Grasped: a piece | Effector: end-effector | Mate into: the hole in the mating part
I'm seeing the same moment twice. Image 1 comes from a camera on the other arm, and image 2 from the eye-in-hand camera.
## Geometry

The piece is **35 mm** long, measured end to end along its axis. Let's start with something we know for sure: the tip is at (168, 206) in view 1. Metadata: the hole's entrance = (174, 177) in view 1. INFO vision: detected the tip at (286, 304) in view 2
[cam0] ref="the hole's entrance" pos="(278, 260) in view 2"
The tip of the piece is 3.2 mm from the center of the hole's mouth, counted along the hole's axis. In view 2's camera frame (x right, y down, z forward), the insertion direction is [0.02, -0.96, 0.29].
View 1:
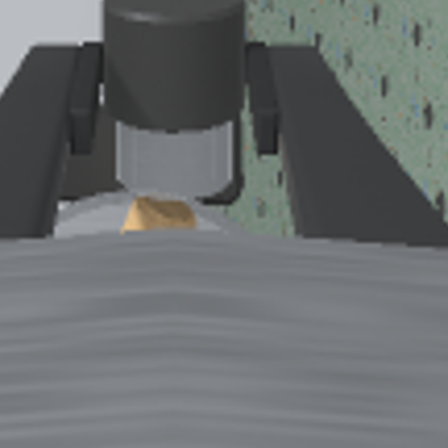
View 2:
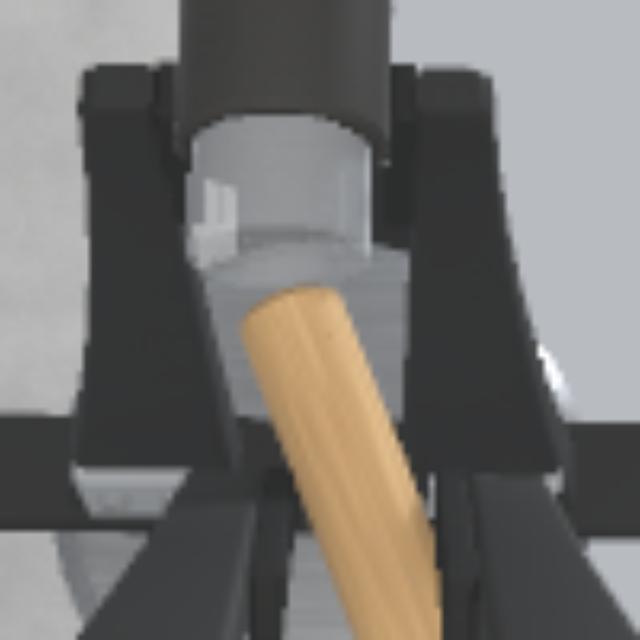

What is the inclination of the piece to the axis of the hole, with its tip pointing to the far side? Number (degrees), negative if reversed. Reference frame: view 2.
+1
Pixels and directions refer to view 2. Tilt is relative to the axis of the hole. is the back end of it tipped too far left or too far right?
right
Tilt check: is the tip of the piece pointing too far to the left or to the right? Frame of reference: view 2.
left
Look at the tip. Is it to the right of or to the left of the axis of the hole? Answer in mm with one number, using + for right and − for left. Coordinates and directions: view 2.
+1
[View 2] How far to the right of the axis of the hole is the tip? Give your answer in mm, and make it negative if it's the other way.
+1
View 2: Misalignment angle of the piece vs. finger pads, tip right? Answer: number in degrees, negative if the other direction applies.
-21
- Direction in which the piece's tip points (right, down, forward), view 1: [0.36, -0.89, -0.28]
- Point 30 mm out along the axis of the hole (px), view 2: (266, 622)
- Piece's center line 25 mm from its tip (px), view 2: (393, 585)
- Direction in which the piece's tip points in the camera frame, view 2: [-0.35, -0.90, 0.27]
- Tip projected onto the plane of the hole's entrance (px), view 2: (287, 267)
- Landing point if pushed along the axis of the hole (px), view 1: (168, 182)
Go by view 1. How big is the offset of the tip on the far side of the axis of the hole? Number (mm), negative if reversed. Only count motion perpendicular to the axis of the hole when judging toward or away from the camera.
-2
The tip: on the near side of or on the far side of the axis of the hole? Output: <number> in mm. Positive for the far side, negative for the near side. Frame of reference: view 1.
-2
